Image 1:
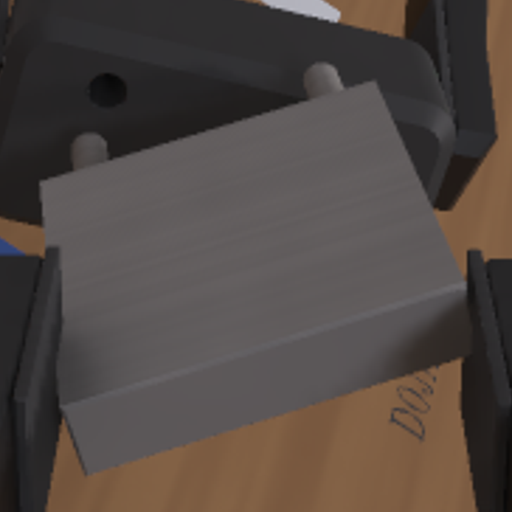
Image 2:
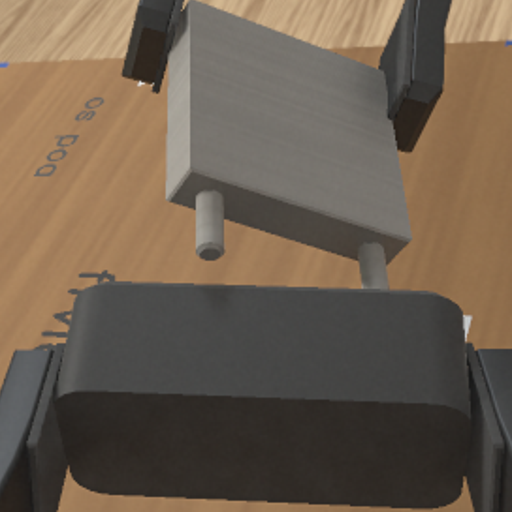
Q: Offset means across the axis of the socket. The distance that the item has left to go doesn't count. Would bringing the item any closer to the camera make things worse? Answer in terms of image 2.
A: Yes

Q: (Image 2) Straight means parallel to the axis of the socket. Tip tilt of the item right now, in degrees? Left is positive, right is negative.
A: -6°

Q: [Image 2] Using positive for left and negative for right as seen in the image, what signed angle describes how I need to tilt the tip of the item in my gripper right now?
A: 6°

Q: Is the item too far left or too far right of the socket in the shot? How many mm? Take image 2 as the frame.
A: Right, 2.7 mm

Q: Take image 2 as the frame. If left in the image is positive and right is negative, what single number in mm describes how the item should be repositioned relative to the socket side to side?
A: +2.7 mm

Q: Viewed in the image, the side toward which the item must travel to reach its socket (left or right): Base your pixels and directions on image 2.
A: Left
